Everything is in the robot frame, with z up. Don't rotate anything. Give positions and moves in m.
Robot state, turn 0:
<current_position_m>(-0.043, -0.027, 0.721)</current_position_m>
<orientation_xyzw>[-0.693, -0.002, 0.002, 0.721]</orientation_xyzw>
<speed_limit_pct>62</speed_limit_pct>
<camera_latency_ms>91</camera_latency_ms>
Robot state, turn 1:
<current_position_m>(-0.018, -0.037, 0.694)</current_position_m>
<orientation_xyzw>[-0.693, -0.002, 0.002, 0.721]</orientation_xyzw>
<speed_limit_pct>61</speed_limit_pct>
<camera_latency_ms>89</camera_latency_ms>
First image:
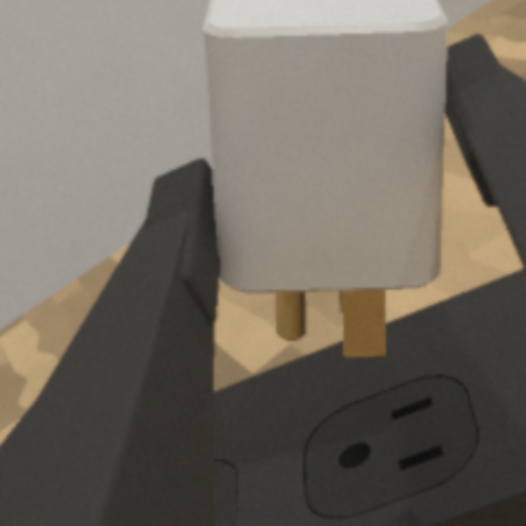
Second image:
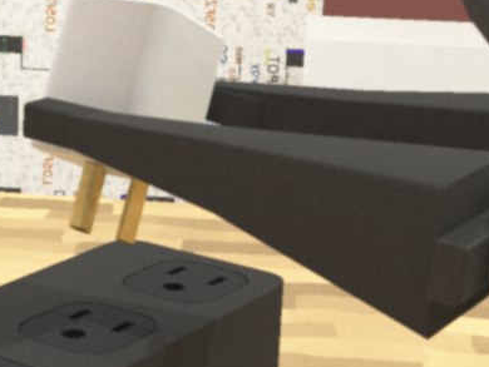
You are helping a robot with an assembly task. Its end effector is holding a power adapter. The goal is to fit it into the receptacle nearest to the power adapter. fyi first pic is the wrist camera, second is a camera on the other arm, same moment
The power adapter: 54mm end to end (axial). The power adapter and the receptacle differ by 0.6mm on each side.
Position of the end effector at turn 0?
(-0.043, -0.027, 0.721)
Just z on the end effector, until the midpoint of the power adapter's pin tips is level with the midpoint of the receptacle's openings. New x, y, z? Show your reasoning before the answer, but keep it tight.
Now at (-0.018, -0.037, 0.694)
Move by (0.000, 0.000, -0.023)
x: -0.018 + 0.000 = -0.018
y: -0.037 + 0.000 = -0.037
z: 0.694 - 0.023 = 0.671
=> (-0.018, -0.037, 0.671)
